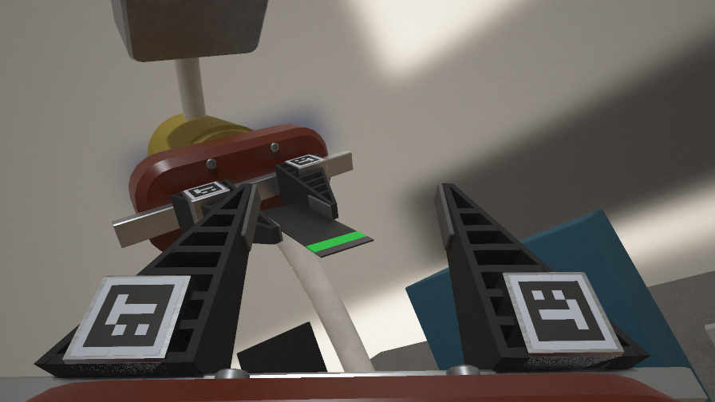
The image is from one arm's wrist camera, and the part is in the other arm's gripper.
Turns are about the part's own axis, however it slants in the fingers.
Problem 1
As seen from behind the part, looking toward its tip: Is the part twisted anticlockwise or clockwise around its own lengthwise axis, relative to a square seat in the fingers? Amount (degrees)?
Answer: Anticlockwise, 8°
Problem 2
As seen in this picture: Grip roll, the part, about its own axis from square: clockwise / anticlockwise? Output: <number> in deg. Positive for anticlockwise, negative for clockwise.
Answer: -8
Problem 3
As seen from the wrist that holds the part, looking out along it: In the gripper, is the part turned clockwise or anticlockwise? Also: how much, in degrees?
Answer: Anticlockwise, 8°
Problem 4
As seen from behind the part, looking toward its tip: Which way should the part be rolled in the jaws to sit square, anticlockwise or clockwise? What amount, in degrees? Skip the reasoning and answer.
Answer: Clockwise, 8°
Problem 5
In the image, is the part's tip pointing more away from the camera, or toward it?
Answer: Toward
